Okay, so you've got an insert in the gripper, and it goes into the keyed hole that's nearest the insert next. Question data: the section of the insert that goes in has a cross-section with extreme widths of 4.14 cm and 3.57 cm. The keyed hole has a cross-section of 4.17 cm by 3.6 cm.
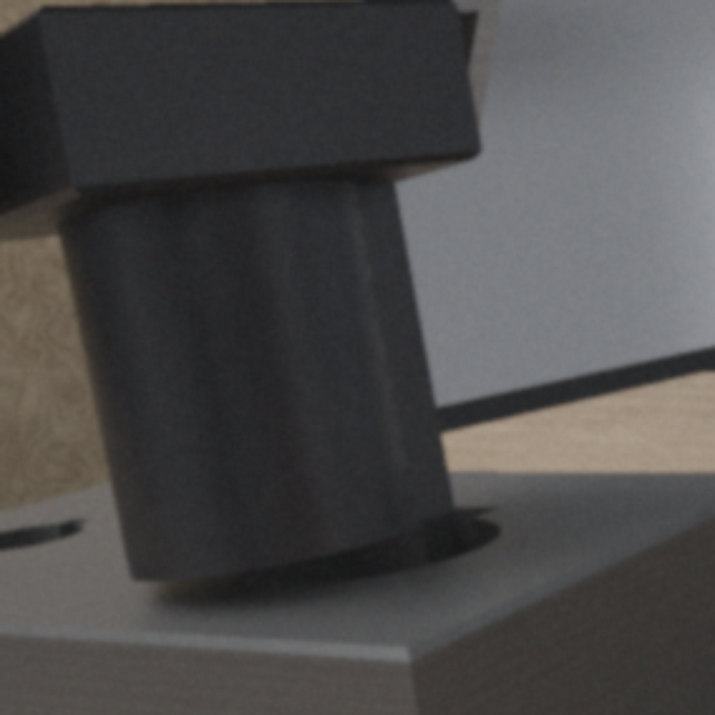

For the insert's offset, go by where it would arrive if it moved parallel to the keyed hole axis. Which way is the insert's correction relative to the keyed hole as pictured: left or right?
Right

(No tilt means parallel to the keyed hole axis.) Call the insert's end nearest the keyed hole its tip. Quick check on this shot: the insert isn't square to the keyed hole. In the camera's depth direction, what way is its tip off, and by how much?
Toward the camera, 5°

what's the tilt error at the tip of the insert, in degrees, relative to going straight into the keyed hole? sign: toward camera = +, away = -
+5°

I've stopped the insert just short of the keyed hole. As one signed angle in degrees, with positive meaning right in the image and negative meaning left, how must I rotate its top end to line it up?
2°

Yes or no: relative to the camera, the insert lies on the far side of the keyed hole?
No

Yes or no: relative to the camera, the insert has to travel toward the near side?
No

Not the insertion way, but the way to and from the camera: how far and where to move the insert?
9 mm farther from the camera
